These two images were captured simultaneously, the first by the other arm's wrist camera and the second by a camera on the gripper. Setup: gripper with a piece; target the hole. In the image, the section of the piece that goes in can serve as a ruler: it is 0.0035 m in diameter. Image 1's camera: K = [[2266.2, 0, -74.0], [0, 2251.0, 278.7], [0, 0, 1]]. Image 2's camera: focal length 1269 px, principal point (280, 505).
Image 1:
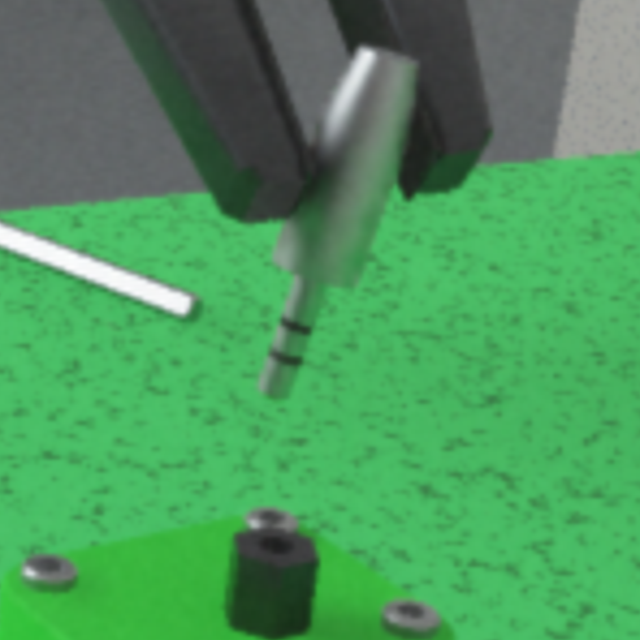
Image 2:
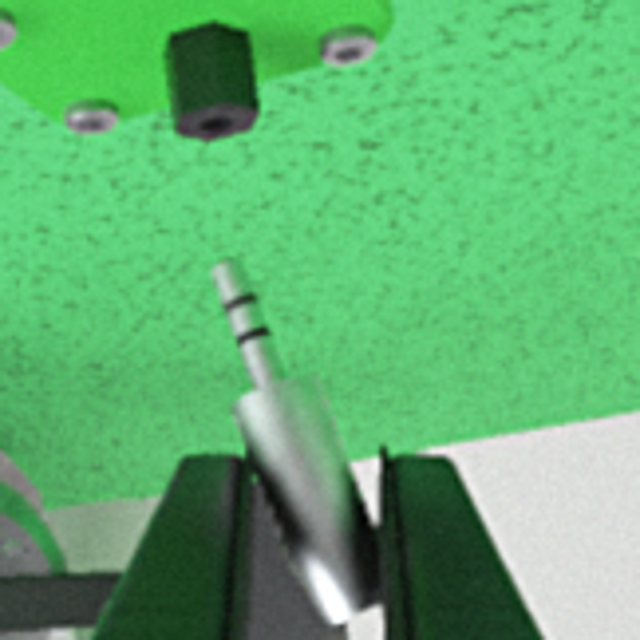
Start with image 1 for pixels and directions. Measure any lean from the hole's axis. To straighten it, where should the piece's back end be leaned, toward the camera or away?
It should be leaned toward the camera.
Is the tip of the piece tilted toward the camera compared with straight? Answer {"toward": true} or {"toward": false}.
{"toward": true}
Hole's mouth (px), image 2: (217, 124)
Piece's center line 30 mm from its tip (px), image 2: (332, 546)
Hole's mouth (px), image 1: (276, 545)
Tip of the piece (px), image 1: (271, 396)
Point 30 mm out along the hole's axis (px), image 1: (312, 276)
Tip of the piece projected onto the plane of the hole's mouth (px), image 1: (253, 532)
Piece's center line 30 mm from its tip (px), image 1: (366, 121)
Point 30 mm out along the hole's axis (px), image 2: (258, 409)
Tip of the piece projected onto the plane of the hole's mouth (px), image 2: (203, 112)
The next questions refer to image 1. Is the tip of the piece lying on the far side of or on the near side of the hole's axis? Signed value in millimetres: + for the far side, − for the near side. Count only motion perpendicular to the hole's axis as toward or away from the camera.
2
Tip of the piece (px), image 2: (224, 262)
